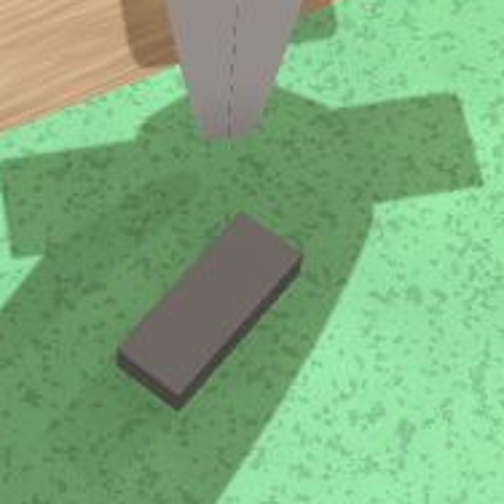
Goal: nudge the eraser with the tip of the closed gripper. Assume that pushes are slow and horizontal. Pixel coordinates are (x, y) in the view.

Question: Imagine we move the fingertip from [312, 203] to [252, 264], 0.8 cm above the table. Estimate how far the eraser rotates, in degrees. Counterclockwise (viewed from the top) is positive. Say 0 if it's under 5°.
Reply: 0
